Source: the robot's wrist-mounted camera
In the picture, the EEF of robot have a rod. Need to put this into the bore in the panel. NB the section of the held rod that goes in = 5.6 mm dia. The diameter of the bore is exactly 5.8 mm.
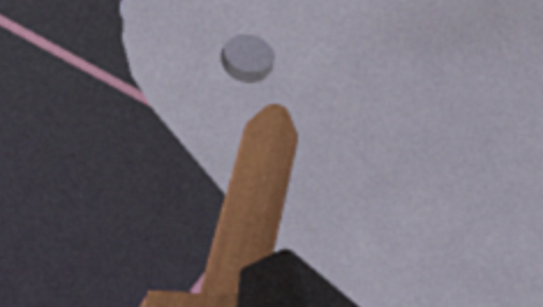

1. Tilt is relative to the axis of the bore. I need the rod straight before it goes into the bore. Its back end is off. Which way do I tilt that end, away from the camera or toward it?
Toward the camera.
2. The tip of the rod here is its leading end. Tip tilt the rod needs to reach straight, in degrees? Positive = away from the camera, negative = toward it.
+4°
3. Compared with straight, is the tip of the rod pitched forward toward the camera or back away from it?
The tip is pitched forward toward the camera.
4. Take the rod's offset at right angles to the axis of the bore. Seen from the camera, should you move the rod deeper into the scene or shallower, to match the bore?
Shallower
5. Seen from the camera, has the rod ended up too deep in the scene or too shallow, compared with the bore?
Too deep
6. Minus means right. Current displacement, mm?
-4.0 mm
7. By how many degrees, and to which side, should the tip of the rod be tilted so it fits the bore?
2° to the left
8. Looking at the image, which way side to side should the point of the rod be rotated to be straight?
Left
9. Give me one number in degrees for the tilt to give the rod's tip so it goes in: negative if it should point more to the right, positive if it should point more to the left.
+2°
